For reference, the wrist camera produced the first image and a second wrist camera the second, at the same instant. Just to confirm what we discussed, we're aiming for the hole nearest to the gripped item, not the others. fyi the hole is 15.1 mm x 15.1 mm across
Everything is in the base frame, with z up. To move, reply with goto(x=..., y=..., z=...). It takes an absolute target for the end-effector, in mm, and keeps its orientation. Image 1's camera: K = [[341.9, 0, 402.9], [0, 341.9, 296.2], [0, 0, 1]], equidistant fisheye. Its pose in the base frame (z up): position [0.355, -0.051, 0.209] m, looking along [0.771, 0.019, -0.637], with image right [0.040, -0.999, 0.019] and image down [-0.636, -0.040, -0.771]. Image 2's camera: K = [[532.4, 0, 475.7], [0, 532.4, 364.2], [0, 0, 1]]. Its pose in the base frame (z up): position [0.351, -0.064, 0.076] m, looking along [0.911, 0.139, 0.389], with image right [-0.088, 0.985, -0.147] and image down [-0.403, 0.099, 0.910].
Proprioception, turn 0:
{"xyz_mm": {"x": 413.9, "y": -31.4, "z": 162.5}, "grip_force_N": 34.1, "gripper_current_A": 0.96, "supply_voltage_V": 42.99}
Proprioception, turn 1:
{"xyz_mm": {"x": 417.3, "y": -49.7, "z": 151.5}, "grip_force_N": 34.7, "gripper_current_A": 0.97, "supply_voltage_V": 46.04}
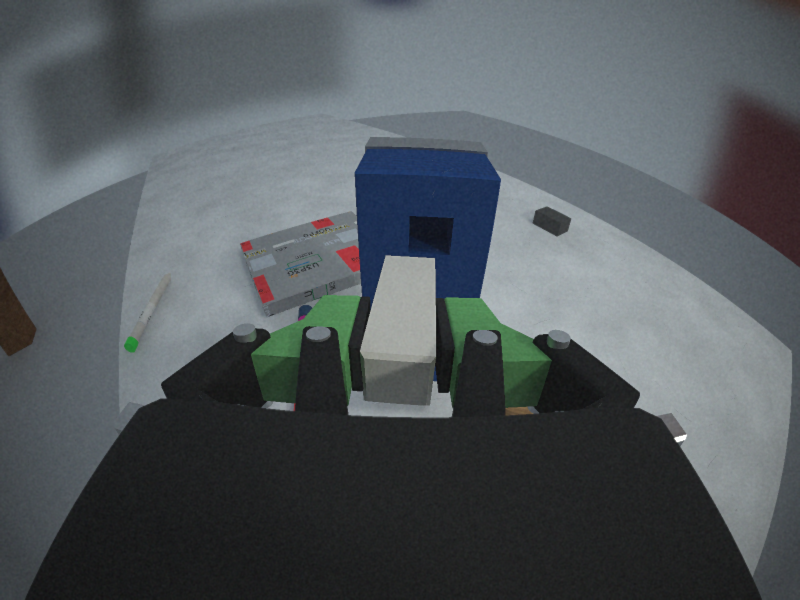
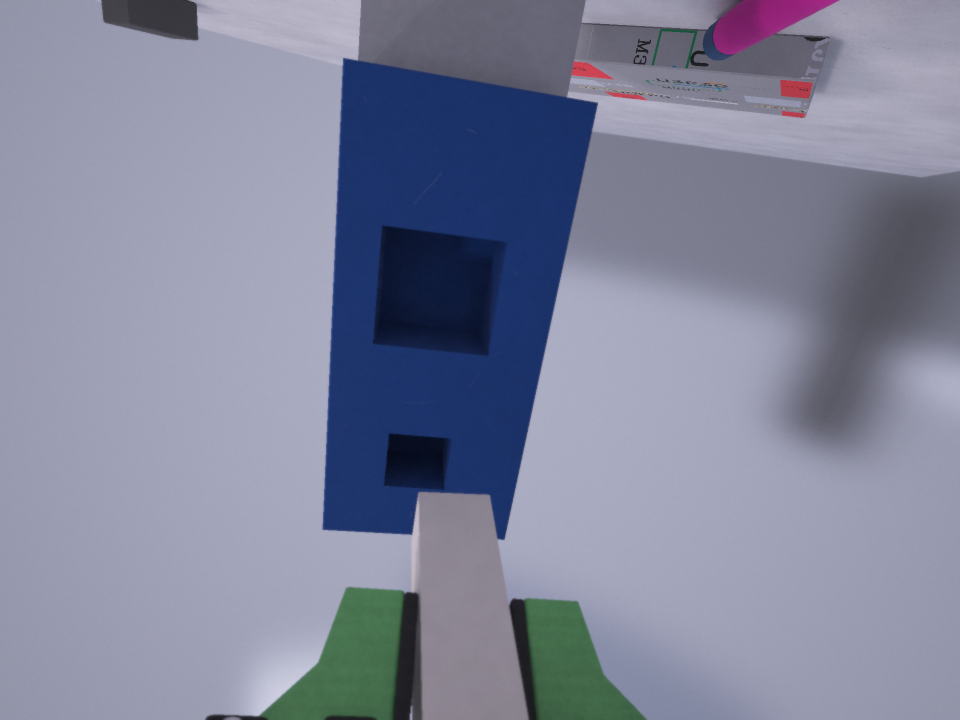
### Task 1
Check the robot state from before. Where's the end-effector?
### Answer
{"x": 417.3, "y": -49.7, "z": 151.5}
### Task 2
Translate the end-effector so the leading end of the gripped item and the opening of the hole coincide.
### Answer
goto(x=438.9, y=-56.4, z=153.7)
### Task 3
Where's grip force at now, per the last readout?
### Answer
34.7 N
